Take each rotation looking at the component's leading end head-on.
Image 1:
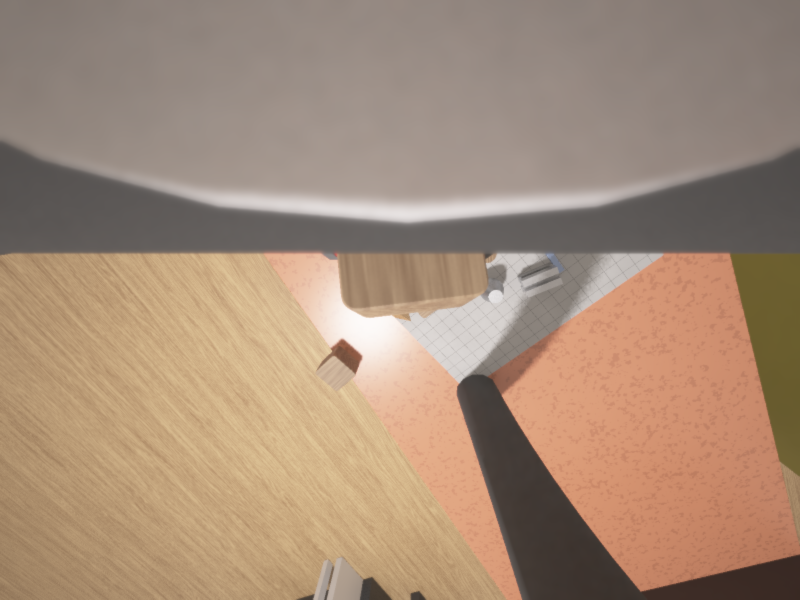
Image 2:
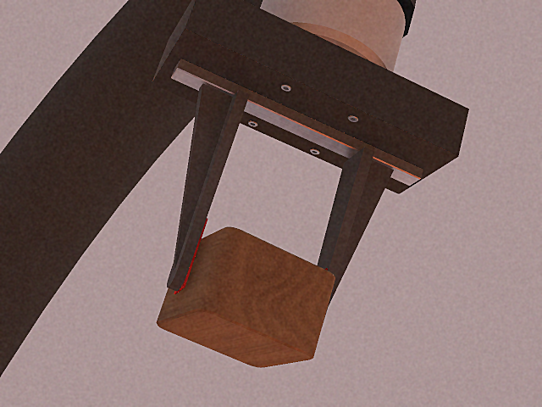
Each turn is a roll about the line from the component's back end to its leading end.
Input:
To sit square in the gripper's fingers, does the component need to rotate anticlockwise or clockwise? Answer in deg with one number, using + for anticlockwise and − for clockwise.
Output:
7.2
